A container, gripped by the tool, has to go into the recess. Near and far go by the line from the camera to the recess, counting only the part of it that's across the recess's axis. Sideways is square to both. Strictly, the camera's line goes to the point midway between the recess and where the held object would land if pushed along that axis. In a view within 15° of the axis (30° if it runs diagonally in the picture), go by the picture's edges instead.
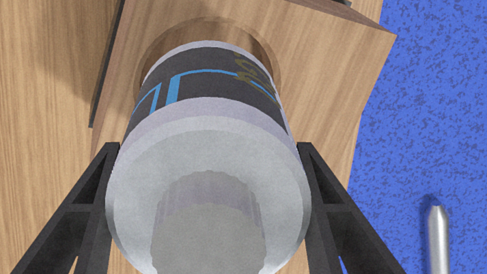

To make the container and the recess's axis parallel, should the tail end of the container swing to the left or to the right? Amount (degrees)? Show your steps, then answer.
Leading end at [208, 106]
50 mm back along its center line: [208, 189]
If it were straight, that would be at [243, 195]
The difference has a component of 29.6 px to the left
At about 4.62 px/mm, that's 29.6 / 4.62 = 6.4 mm
Its tail end leans asin(6.4 / 50) = 7° that way, so its leading end points to the right
So: Right, 7°
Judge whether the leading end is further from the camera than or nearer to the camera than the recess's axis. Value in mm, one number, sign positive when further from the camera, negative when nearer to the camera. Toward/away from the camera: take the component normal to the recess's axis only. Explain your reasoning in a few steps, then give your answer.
Leading end at [208, 106], recess at [208, 90]
Gap along the axis ≈ 11.4 mm
Pushed straight in, it lands at [202, 92]
Its miss has a component of 0.1 px further from the camera
Scale that way ≈ 2.91 px/mm
Offset = 0.1 / 2.91 = 0.0 mm
So: 0.0
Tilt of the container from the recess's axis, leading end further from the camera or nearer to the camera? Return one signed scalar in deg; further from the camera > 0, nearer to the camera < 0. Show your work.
Leading end at [208, 106]
50 mm back along its center line: [208, 189]
If it were straight, that would be at [243, 195]
The difference has a component of 17.1 px nearer to the camera
At about 3.89 px/mm, that's 17.1 / 3.89 = 4.4 mm
Its tail end leans asin(4.4 / 50) = 5° that way, so its leading end points further from the camera
So: 5
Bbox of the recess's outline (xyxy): [140, 23, 275, 150]
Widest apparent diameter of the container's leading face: 125 px
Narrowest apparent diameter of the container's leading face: 116 px
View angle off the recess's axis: 23°
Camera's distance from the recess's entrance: 17.6 cm
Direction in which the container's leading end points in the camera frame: [0.00, -0.39, 0.92]
